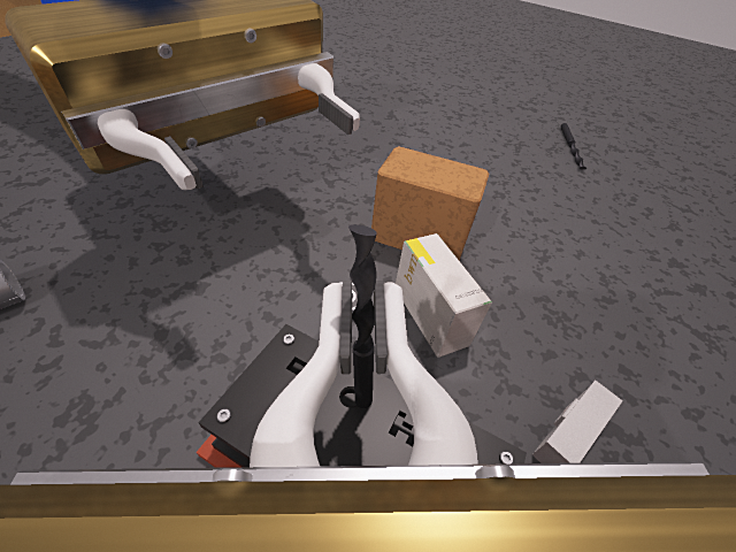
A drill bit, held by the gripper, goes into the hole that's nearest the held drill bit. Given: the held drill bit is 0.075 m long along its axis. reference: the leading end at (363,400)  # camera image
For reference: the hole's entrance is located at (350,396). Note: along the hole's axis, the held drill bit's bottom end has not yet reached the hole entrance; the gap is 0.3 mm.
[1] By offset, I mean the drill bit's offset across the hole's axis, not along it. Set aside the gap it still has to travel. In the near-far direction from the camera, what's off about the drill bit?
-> It's too near the camera.
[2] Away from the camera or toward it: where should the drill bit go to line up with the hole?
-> Away from it
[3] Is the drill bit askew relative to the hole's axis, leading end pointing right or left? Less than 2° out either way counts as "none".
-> right
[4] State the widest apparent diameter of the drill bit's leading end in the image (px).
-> 14
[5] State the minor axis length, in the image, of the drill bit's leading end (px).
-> 13
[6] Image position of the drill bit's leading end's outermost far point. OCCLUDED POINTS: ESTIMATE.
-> (364,394)
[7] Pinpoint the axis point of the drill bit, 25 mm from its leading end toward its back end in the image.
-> (363,362)
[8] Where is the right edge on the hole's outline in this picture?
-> (360,398)
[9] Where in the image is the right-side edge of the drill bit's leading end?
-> (370,401)
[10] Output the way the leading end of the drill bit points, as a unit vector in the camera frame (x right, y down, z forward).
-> [-0.01, 0.68, 0.73]
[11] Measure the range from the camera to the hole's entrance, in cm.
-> 13.5 cm
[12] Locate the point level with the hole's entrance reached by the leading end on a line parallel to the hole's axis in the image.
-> (363,401)
